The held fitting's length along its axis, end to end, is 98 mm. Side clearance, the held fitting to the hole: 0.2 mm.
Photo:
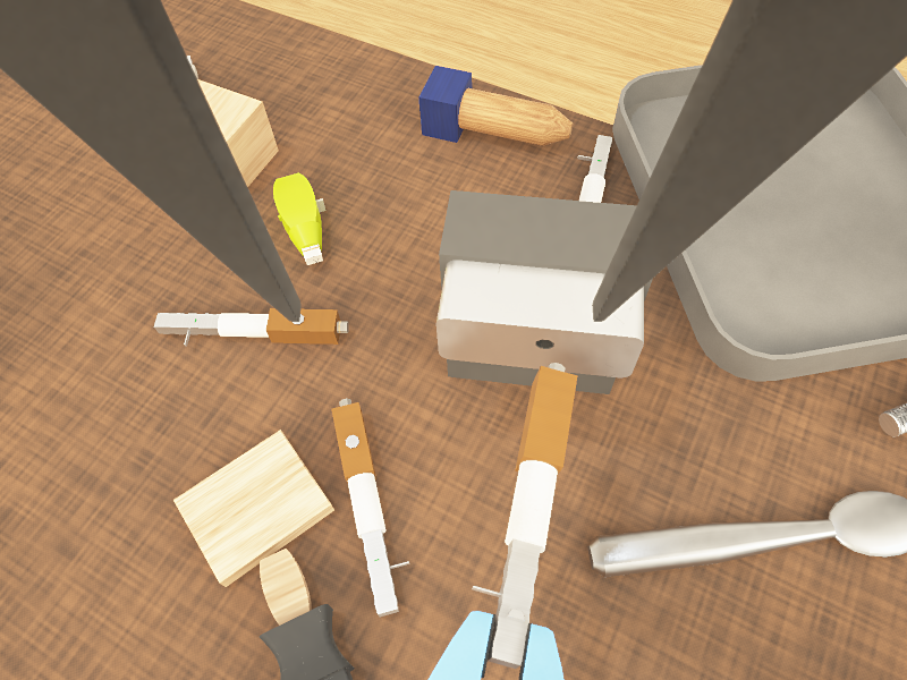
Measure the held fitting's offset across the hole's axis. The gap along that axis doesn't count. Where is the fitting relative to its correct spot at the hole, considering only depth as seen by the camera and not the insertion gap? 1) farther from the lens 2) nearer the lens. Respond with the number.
2

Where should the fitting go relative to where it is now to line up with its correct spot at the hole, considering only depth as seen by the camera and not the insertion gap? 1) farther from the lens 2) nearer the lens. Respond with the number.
1

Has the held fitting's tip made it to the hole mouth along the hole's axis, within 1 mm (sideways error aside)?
no

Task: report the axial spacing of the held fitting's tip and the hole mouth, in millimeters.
11.1

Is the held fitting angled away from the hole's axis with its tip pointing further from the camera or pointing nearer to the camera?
further

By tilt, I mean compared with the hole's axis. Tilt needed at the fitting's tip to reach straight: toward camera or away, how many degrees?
Toward, 5°

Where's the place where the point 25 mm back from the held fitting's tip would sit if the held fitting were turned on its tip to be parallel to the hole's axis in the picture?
x=552, y=433

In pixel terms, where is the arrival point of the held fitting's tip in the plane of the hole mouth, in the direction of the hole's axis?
x=558, y=340

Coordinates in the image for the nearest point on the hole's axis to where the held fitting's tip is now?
x=542, y=371

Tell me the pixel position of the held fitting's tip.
x=556, y=367

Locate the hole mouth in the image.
x=544, y=344

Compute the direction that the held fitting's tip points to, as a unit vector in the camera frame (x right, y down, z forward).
[0.23, -0.80, 0.55]
